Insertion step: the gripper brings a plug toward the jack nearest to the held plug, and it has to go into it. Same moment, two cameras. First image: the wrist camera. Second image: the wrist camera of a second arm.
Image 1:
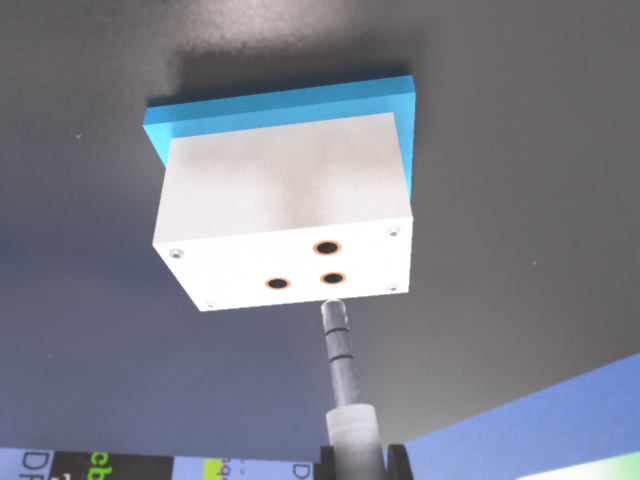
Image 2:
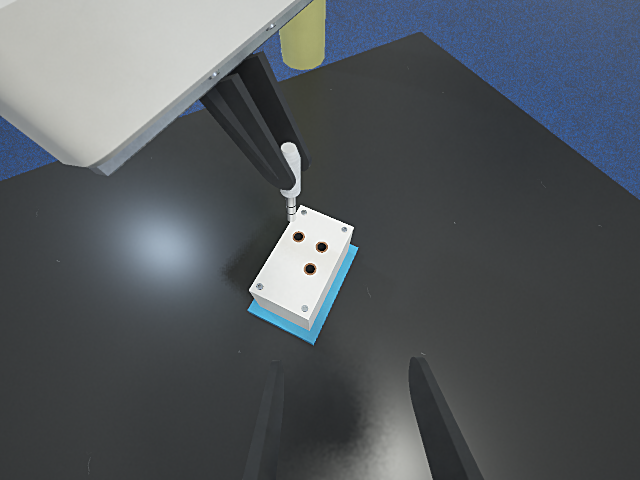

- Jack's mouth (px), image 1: (327, 248)
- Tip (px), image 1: (332, 302)
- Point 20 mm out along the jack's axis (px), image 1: (330, 306)
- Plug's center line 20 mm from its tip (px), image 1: (343, 372)
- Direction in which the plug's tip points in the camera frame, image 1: [-0.13, -0.82, 0.56]
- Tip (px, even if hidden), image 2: (291, 219)
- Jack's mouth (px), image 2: (298, 236)
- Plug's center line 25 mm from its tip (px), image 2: (290, 195)
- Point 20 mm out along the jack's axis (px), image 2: (297, 223)
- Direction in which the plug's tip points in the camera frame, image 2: [-0.07, 0.52, 0.85]
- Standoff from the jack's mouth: 21.3 mm
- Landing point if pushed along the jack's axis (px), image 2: (293, 233)
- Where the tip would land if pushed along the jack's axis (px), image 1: (328, 239)

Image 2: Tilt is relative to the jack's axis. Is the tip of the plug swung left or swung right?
It's swung left.

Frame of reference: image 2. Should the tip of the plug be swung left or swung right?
It should be swung right.

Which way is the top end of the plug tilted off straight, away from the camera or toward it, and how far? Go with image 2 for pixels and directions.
Away from the camera, 4 degrees

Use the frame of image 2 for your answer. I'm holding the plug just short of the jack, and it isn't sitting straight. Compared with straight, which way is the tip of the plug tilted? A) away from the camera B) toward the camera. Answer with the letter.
B

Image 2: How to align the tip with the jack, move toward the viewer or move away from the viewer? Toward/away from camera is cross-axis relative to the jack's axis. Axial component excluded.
Toward

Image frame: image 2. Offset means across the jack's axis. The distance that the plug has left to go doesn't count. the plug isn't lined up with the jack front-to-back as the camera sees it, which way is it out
back, away from the camera
